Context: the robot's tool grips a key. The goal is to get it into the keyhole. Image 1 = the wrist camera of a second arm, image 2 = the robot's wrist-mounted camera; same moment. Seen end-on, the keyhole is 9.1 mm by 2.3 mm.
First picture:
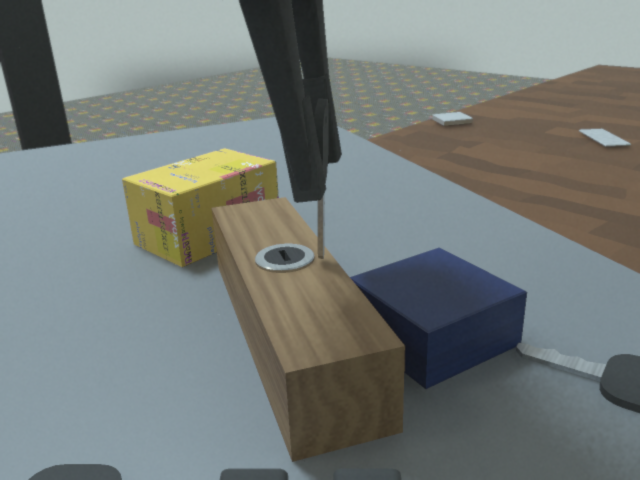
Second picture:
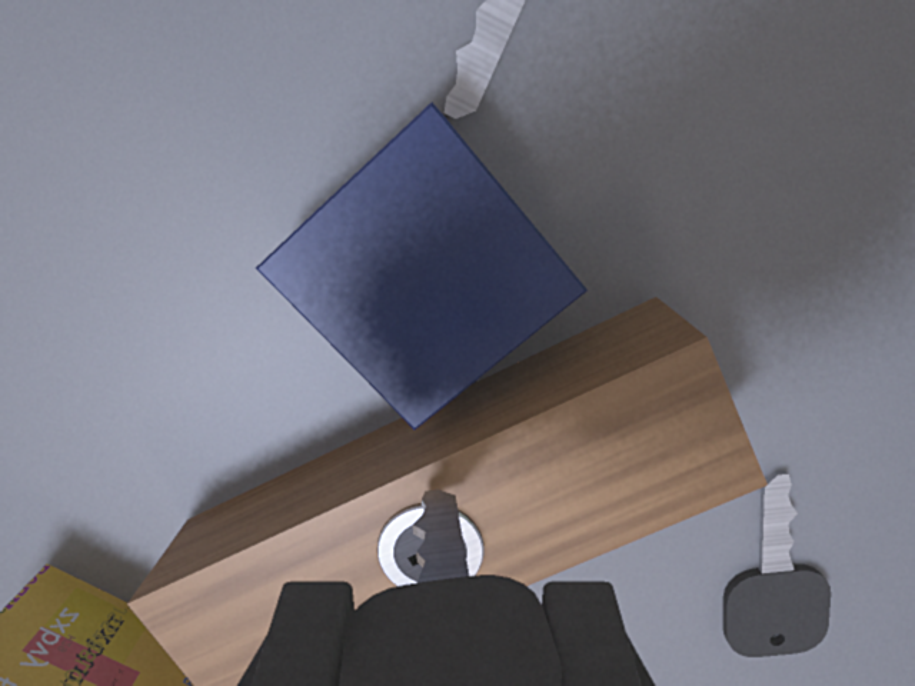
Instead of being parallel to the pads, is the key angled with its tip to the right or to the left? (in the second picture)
left
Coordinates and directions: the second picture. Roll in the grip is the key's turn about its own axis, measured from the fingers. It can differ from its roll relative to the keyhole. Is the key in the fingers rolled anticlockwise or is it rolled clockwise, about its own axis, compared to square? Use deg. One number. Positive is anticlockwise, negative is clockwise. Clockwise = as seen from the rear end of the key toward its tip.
4.9
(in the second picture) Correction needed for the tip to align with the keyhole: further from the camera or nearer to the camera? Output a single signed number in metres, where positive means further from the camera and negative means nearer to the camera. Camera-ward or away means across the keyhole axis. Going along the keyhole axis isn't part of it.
0.0132
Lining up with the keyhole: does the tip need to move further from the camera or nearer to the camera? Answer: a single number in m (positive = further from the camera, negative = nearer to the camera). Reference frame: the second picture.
0.0132
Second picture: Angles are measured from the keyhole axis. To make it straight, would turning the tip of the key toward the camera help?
Yes
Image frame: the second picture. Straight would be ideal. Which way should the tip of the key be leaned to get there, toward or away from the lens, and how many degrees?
Toward the lens, 3.3°
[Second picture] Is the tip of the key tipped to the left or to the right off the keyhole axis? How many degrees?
left, 4.8 deg
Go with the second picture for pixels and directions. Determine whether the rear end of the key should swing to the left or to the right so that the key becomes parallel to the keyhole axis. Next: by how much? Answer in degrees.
left, 4.8 deg
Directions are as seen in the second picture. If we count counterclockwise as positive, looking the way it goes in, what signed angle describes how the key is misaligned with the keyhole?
-22.4°
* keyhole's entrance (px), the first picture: [284, 255]
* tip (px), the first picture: [321, 256]
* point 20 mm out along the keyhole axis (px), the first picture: [280, 202]
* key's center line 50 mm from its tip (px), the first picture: [321, 117]
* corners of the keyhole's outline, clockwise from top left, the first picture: [278, 250], [284, 249], [291, 260], [284, 261]
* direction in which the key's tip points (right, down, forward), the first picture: [0.00, 0.87, 0.50]
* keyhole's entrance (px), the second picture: [430, 553]
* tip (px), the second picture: [432, 494]
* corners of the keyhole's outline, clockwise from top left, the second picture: [406, 557], [448, 539], [453, 548], [412, 566]
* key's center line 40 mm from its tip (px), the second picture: [447, 649]
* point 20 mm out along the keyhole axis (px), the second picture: [425, 629]
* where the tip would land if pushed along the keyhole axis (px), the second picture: [432, 493]
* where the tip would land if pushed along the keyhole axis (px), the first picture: [321, 257]
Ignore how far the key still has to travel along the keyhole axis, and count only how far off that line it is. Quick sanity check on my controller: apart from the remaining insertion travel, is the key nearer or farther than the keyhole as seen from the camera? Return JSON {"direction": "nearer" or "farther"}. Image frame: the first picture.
{"direction": "nearer"}
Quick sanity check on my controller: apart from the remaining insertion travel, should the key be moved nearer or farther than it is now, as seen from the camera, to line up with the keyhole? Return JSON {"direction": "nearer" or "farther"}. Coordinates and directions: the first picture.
{"direction": "farther"}
